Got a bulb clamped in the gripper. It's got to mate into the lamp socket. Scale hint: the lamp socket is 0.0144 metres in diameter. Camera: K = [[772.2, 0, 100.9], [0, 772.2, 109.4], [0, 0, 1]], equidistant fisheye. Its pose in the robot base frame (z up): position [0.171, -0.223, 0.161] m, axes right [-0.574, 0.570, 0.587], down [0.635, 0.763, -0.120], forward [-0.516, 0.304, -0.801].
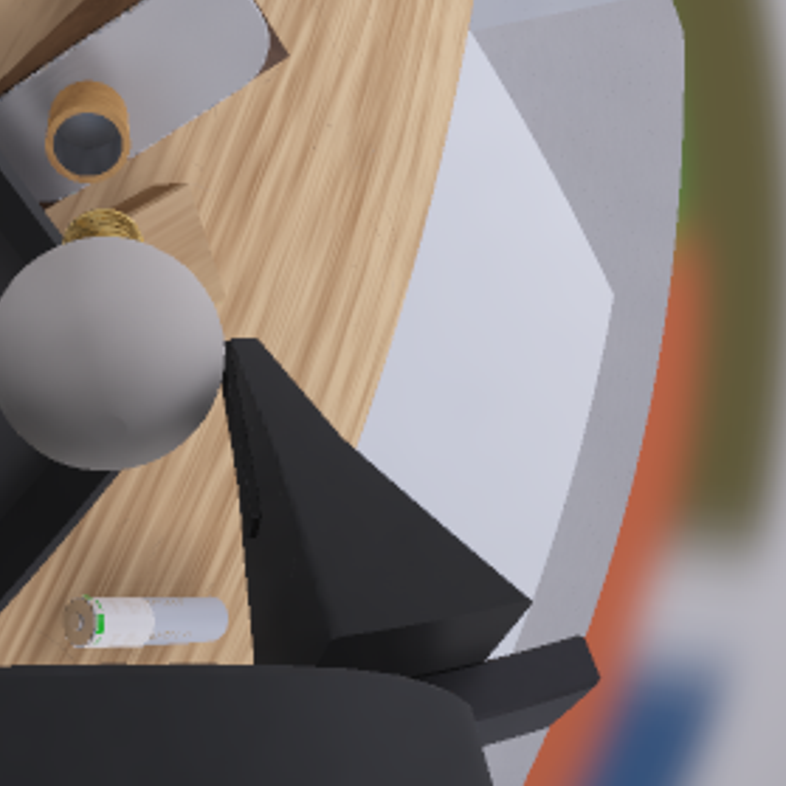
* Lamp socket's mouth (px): (87, 145)
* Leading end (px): (102, 244)
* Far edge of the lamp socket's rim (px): (87, 176)
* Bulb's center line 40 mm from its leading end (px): (106, 390)
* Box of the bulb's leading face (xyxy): [63, 207, 142, 278]
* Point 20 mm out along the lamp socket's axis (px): (86, 190)
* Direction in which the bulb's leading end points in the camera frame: [-0.01, -0.29, 0.96]
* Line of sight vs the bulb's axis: 27.0°
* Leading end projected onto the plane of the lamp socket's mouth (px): (101, 158)
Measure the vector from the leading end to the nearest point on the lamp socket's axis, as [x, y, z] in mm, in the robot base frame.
[0.4, -4.1, -0.4]
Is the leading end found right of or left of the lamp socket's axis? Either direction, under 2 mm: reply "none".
Right
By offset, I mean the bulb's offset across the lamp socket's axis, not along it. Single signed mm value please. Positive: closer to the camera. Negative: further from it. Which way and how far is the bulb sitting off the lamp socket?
-3.0
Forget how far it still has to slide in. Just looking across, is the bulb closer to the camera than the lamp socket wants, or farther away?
farther away
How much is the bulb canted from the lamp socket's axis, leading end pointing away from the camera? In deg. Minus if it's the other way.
4.5
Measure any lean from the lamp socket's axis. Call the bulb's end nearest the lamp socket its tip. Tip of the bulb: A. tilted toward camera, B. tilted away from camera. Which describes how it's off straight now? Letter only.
B
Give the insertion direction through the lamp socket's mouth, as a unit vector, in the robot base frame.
[-0.71, 0.00, -0.70]
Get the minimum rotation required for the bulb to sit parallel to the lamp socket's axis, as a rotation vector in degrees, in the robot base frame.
[-3, 3, 3]
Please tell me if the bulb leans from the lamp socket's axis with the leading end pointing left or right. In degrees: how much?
Left, 0.2°
